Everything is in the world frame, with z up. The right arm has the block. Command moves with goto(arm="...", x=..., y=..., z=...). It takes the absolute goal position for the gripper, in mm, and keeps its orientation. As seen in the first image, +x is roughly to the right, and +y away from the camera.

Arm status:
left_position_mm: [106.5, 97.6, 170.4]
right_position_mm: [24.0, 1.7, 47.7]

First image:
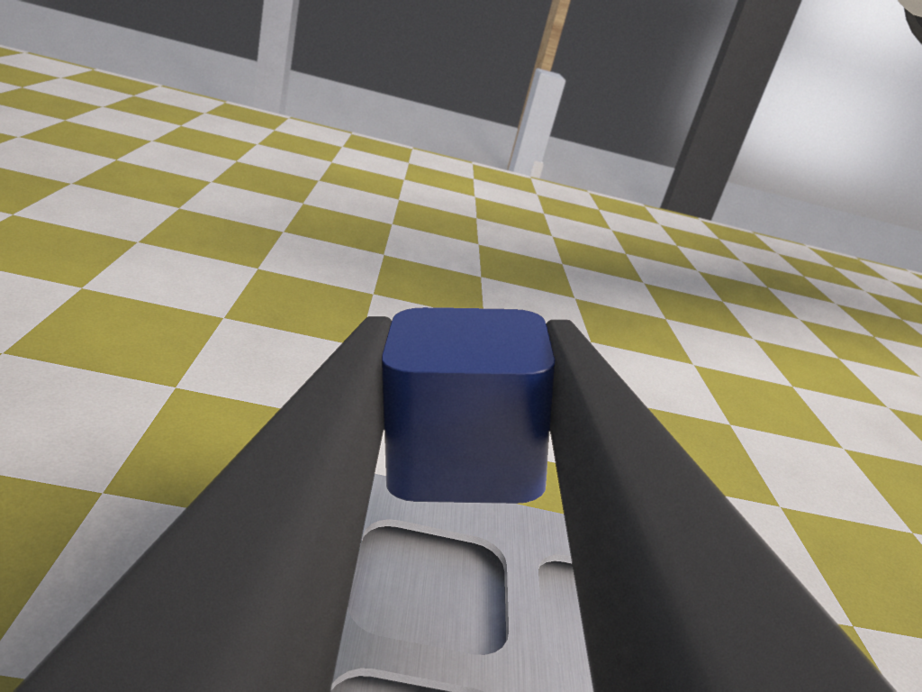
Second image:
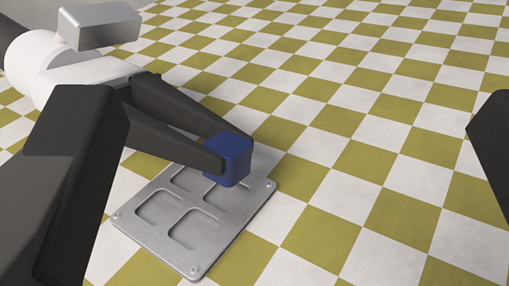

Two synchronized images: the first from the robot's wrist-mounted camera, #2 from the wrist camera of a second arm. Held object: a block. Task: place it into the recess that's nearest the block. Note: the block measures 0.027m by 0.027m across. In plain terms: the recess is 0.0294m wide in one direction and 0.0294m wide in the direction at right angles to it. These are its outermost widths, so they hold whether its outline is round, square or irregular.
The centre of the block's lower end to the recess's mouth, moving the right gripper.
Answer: goto(arm="right", x=23.8, y=-3.6, z=22.3)
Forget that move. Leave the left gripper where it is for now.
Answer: goto(arm="left", x=106.5, y=97.6, z=170.4)
